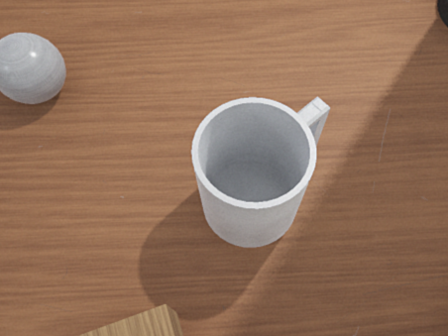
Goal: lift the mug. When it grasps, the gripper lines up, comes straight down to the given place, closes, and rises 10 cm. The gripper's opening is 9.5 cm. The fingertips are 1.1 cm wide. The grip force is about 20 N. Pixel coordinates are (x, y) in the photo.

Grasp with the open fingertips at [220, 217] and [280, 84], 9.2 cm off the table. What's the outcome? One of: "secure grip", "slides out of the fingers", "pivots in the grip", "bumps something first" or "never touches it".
never touches it
